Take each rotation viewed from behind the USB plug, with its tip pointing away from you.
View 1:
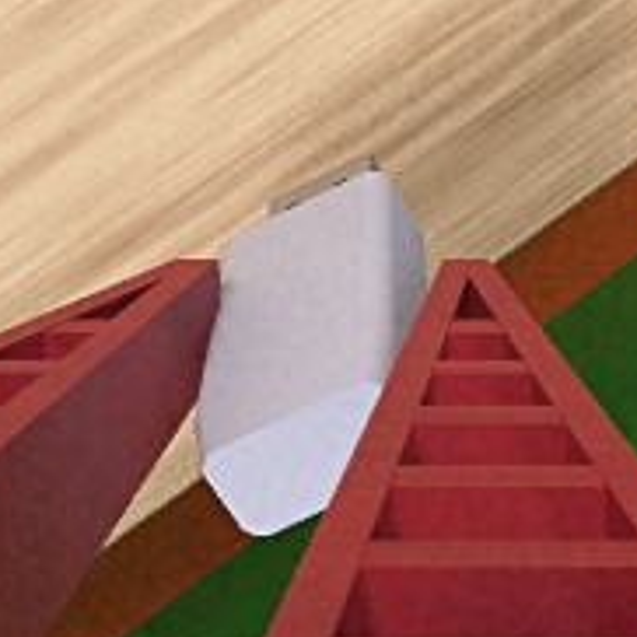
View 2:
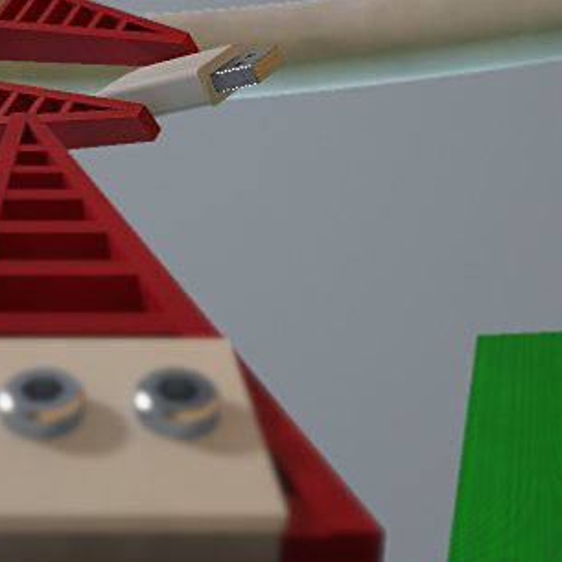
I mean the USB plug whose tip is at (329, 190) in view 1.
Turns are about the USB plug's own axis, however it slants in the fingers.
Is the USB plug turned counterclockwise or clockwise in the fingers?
Counterclockwise
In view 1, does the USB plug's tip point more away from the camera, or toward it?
Away
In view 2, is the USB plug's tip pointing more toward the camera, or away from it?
Toward
